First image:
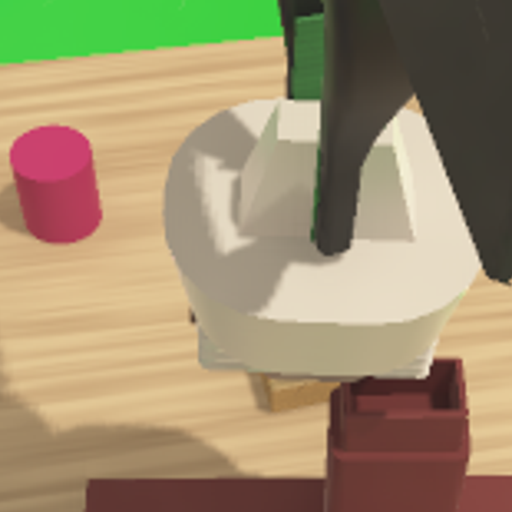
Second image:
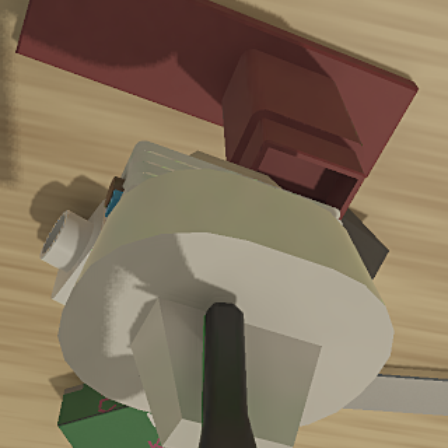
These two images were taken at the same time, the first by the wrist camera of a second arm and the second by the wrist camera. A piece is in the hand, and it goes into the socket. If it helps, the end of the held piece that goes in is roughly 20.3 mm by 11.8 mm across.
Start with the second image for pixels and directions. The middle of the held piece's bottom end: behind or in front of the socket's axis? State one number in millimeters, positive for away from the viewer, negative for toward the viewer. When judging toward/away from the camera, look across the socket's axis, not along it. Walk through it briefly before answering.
The second image: tip at (223, 179), socket at (301, 187)
The first image: tip at (311, 361), socket at (404, 385)
Let g be the gap along the axis, d the offset away from the second image's camera, and s the offset to the right in the second image
s ≈ -15.3 mm
In the second image it looks -5.2 mm out along the axis: 0.52 g + 0.85 d + 0.08 s = -5.2
In the first image it looks 2.3 mm out along the axis: 0.65 g - 0.56 d + 0.5 s = 2.3
Solving: g = 7.4 mm, d = -9.2 mm
=> -9.2

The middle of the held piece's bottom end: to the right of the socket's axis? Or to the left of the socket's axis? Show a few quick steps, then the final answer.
Tip at (223, 179), socket at (301, 187)
Gap along the axis ≈ 7.4 mm
Pushed straight in, it lands at (222, 161)
Its miss has a component of 73.9 px to the left
Scale that way ≈ 4.83 px/mm
Offset = 73.9 / 4.83 = 15.3 mm
=> left

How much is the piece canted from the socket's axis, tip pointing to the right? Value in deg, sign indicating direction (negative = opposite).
3

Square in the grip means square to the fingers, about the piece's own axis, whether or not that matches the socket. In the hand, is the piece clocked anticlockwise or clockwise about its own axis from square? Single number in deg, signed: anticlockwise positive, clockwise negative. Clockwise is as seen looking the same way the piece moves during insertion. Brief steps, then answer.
Across its tip, its midline runs from (189, 166) to (257, 191)
Square in the fingers, that would run from (186, 175) to (260, 183)
So it's rolled about 16° clockwise
=> -16

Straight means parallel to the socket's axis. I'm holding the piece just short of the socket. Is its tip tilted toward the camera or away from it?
Toward the camera.

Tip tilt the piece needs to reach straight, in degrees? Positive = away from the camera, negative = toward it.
+8°

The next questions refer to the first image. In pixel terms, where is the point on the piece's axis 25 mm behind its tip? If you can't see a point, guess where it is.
(320, 274)

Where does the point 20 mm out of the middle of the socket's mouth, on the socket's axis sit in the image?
(414, 309)

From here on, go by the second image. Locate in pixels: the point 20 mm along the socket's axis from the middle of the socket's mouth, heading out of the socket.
(315, 241)

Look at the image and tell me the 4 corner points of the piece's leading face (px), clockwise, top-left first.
(197, 150), (267, 175), (248, 206), (180, 182)

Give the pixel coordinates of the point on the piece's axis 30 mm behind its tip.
(225, 291)

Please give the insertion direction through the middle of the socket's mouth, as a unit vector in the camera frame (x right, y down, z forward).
[-0.02, -0.52, 0.86]

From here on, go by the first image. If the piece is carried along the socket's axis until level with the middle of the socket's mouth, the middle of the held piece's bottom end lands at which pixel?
(311, 388)
